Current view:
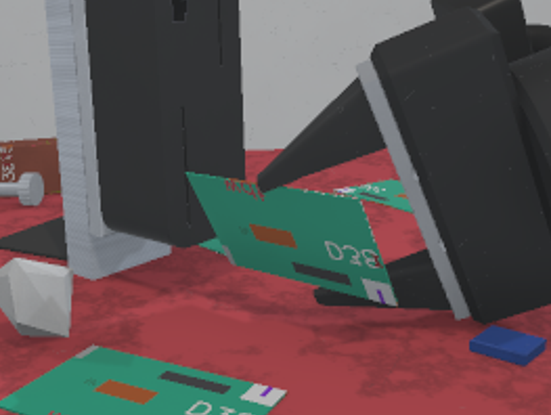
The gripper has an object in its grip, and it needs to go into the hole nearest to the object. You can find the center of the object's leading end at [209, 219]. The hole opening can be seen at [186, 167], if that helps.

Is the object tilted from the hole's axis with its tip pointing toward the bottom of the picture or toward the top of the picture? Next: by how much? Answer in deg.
0.0 degrees

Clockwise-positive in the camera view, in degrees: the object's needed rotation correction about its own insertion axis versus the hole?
28.6°

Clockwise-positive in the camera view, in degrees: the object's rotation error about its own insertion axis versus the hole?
-28.6°

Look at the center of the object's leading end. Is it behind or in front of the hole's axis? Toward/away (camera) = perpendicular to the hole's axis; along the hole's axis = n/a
behind

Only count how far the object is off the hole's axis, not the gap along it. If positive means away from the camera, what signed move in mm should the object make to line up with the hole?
-7.1 mm
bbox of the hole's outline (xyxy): [182, 109, 190, 223]
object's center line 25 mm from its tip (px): [252, 228]
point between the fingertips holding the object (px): [288, 244]
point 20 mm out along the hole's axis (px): [219, 171]
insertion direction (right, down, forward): [-0.69, -0.11, 0.71]
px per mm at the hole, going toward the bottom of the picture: 2.2
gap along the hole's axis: 12.4 mm
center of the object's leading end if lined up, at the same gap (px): [206, 170]
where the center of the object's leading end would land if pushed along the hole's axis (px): [189, 215]
